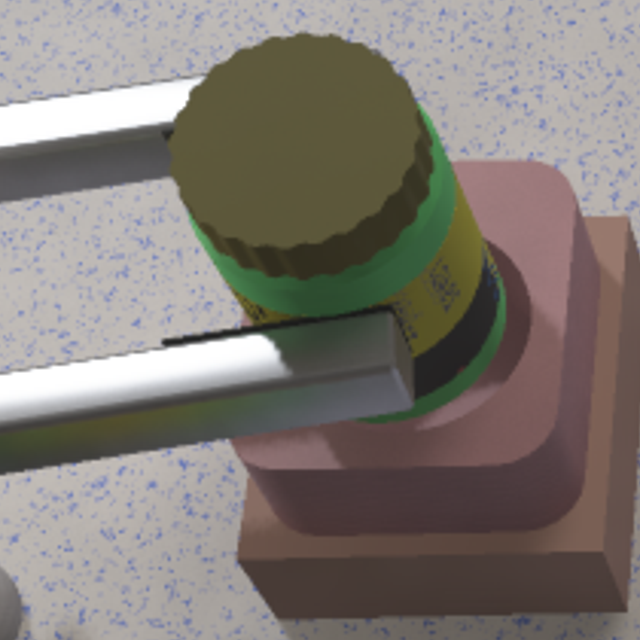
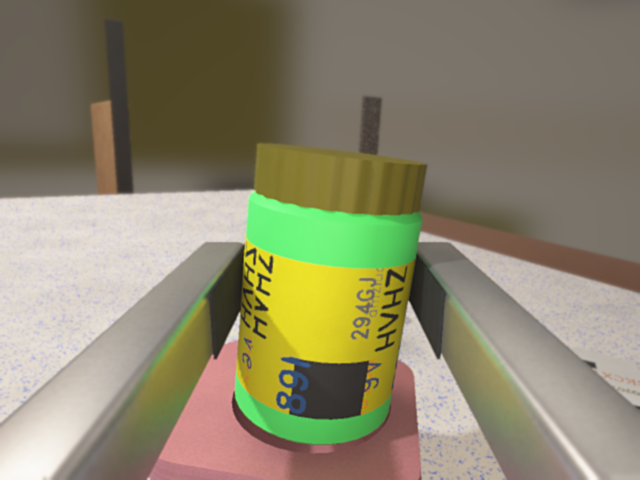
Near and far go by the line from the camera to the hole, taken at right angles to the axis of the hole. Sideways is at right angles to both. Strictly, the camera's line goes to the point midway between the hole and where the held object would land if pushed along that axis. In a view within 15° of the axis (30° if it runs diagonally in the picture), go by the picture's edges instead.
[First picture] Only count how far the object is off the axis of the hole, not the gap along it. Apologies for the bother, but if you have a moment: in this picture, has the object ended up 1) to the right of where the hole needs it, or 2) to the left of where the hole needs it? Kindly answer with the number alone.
2

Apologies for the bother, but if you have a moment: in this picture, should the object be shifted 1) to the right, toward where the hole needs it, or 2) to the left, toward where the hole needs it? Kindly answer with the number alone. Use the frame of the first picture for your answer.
1

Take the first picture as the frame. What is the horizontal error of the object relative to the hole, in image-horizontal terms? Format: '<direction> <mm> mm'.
left 3.0 mm

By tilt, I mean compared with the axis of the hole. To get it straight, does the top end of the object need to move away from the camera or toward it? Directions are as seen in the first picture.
Away

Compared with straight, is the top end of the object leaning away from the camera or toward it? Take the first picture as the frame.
Toward

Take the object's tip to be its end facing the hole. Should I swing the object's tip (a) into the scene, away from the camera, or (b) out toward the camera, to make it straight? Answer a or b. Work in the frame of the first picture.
b
